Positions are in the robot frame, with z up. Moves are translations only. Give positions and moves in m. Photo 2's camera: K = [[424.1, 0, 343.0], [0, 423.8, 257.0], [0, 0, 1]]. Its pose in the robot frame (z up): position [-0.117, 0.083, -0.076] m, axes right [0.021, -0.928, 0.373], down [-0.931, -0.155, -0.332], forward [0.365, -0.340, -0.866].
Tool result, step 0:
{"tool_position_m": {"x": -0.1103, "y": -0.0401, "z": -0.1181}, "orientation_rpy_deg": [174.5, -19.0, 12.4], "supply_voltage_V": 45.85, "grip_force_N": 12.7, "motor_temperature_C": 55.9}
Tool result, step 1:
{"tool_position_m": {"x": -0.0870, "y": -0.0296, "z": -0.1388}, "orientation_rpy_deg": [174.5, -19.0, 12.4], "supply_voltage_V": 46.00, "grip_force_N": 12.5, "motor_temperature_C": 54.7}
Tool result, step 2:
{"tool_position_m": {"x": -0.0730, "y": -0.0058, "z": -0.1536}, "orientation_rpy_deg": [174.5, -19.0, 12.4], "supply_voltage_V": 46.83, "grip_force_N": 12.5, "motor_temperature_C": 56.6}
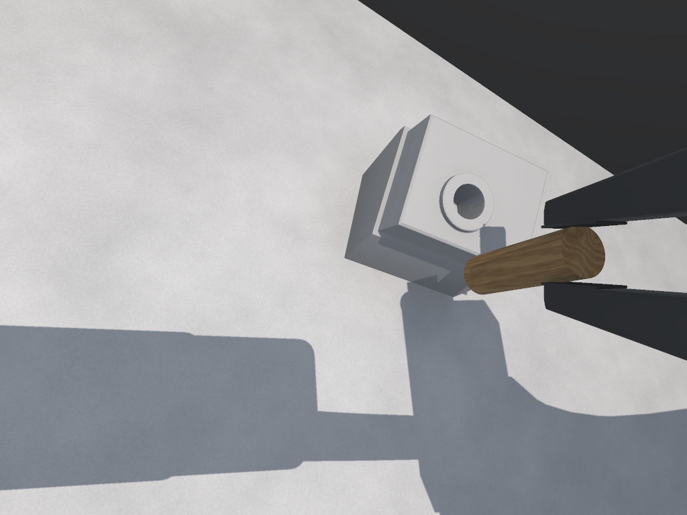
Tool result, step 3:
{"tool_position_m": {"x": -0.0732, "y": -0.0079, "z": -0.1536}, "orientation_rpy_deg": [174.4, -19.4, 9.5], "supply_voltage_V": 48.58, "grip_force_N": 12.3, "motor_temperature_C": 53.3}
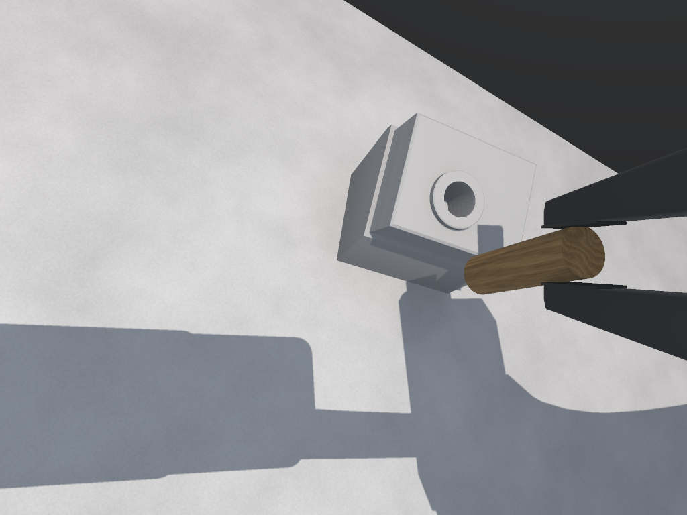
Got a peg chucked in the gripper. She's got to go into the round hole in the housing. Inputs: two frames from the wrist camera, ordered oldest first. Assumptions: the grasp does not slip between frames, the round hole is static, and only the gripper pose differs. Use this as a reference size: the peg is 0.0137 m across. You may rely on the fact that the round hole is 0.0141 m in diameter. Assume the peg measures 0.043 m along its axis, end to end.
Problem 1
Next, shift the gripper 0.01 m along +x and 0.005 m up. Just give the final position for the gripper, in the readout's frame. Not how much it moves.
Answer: {"x": -0.0632, "y": -0.0079, "z": -0.1486}
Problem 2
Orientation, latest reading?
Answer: [174.4, -19.4, 9.5]
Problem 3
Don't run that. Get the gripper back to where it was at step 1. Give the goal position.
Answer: {"x": -0.0870, "y": -0.0296, "z": -0.1388}
